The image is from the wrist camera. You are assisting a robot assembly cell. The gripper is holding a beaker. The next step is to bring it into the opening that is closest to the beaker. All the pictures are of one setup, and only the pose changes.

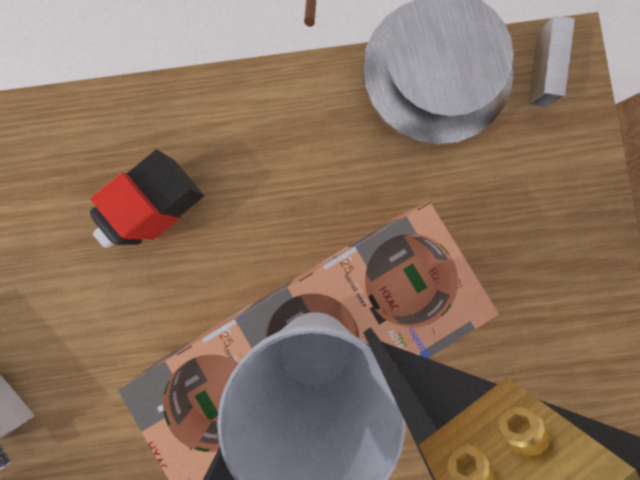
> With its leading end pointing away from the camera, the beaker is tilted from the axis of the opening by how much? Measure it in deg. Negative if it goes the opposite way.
0
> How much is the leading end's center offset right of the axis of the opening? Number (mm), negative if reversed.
+1.8
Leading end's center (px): (315, 348)

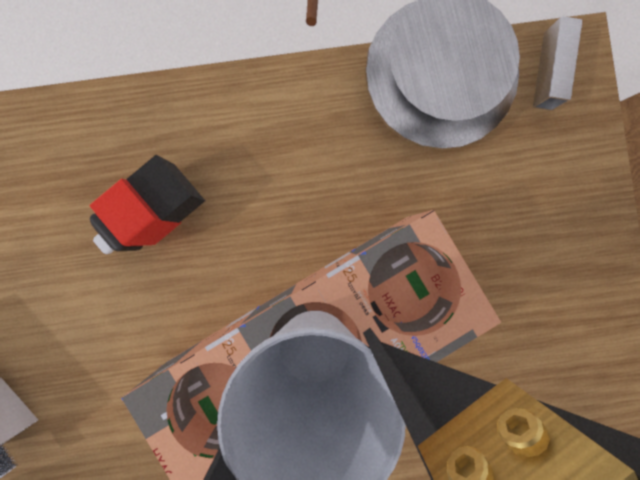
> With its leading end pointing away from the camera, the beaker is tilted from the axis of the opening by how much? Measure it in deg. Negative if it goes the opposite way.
0
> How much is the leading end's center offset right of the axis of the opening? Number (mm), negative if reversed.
-0.4
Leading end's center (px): (314, 347)

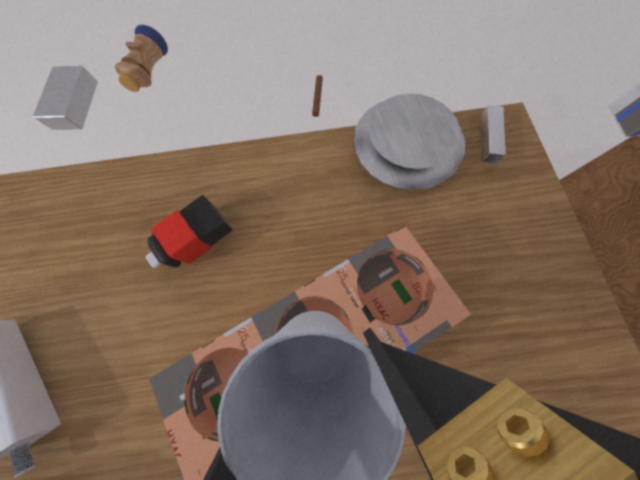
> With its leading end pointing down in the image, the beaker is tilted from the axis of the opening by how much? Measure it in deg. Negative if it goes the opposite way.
-16
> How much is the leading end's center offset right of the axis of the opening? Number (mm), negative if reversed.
+2.4
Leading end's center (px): (314, 347)

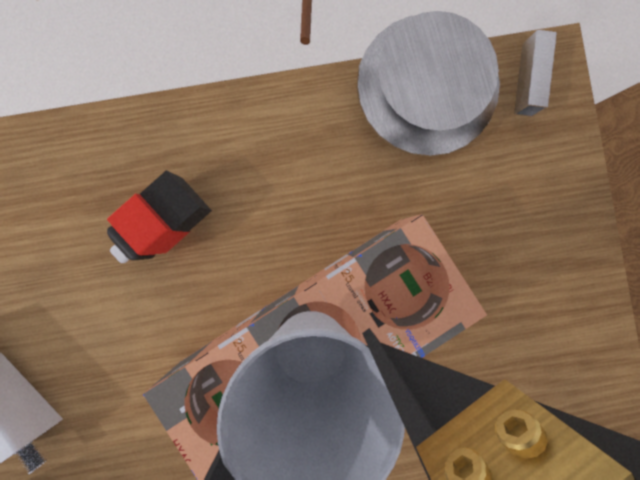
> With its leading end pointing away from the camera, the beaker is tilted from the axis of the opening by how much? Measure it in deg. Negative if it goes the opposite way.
0
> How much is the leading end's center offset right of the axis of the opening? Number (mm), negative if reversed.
-4.2
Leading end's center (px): (310, 347)

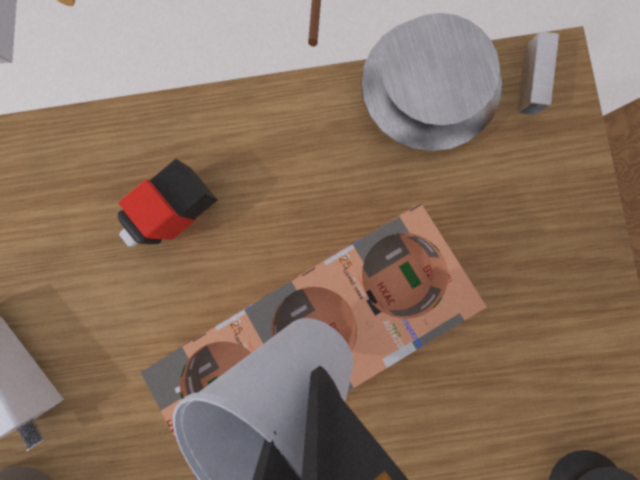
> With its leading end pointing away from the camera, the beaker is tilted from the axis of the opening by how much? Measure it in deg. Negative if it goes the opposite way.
-25
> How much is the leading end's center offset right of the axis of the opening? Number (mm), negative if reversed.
+3.5
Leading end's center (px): (317, 351)

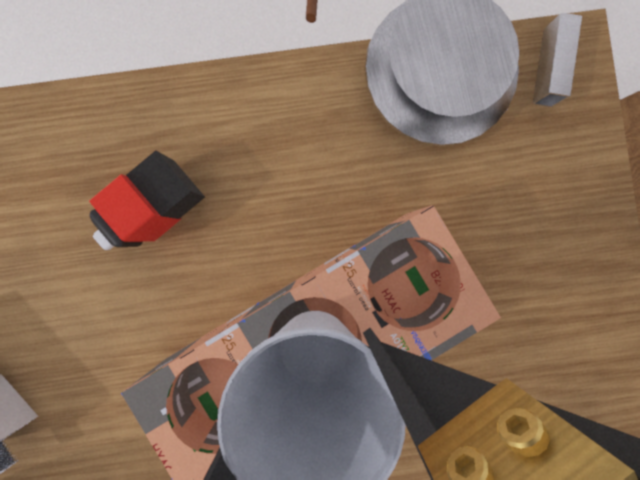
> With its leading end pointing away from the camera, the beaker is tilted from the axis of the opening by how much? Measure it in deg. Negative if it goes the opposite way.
0
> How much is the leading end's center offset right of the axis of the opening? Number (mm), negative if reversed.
0.0
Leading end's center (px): (314, 347)

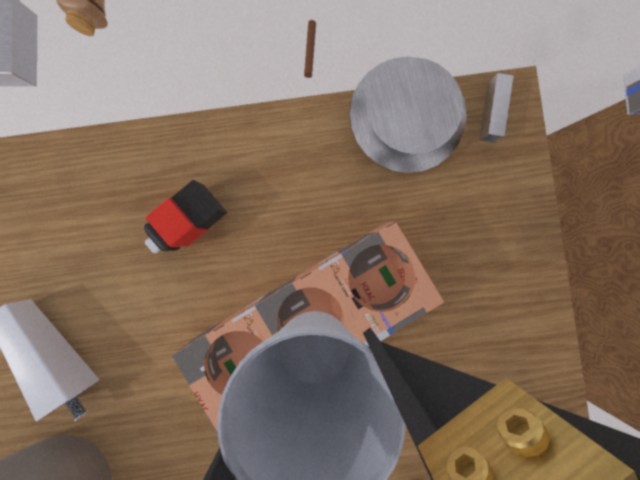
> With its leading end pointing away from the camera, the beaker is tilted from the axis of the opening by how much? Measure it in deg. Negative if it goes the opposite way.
0
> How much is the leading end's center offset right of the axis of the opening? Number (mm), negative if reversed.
+3.9
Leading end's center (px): (314, 347)

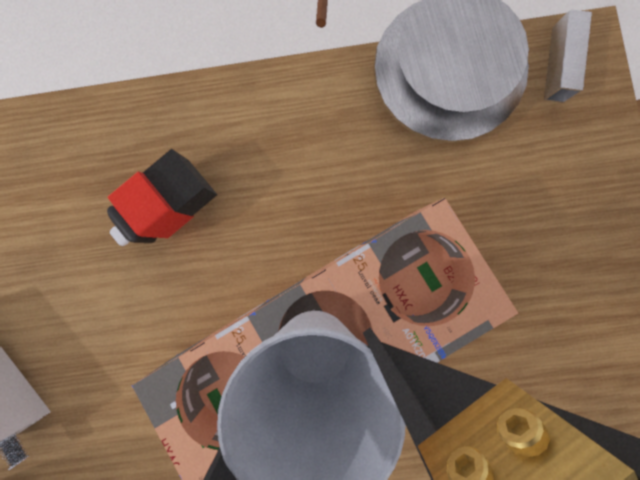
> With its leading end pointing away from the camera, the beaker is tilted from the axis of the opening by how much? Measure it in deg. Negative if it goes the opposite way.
-2
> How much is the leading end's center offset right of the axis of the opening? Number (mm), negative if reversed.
-5.3
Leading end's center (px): (314, 347)
